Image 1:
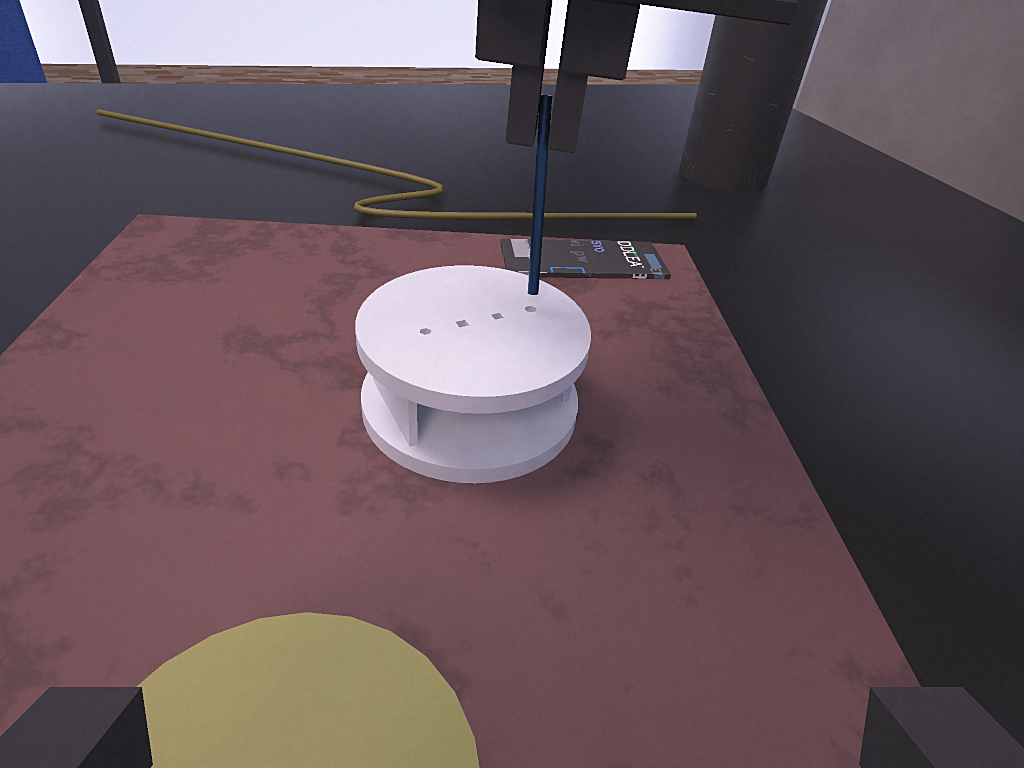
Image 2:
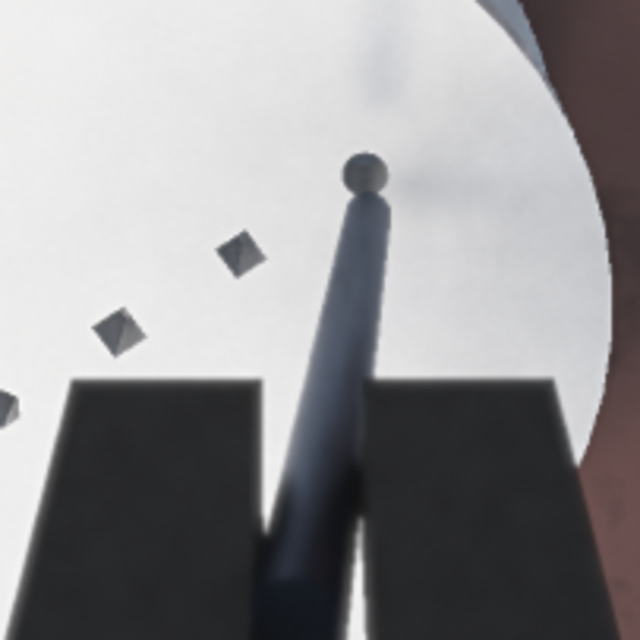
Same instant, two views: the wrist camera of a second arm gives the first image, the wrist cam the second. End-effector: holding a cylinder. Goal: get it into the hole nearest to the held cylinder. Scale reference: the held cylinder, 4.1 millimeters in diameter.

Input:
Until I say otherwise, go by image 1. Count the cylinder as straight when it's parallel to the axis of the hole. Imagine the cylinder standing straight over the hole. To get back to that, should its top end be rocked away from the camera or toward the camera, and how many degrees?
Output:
Toward the camera, 13 degrees.

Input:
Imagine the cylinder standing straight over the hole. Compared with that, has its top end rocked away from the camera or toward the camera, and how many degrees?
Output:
Away from the camera, 13 degrees.

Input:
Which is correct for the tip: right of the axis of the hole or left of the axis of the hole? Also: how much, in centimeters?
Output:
0.0 cm

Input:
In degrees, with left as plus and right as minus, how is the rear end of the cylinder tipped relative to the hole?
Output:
+3°
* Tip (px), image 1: [533, 293]
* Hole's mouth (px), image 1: [530, 309]
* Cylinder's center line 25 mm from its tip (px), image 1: [537, 225]
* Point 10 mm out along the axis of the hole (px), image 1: [533, 286]
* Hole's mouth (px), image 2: [365, 174]
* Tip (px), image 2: [368, 215]
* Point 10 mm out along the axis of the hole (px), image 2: [366, 225]
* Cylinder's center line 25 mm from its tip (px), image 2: [353, 301]
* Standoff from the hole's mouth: 0.7 cm
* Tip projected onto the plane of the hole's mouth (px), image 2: [367, 179]
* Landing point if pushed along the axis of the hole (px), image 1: [531, 309]
